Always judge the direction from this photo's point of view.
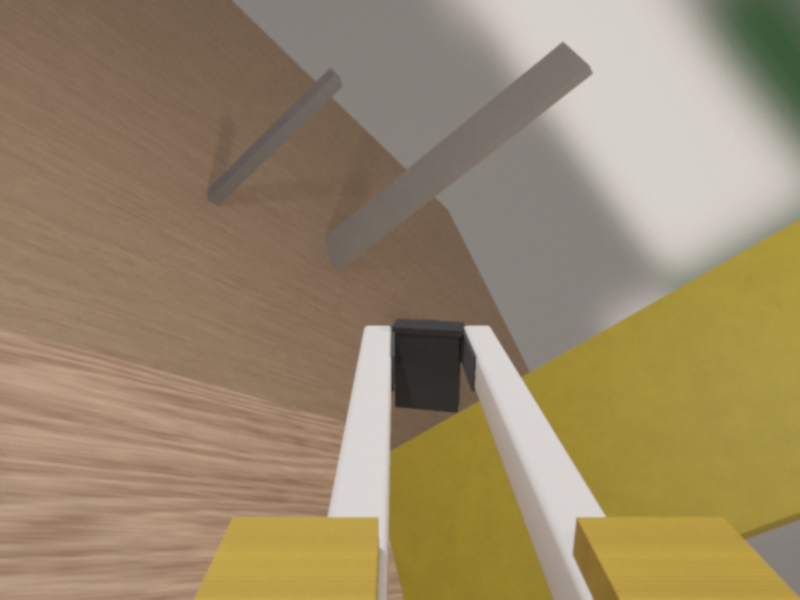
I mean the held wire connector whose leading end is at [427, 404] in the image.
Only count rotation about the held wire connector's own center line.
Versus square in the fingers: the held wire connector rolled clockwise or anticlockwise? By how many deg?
12° clockwise
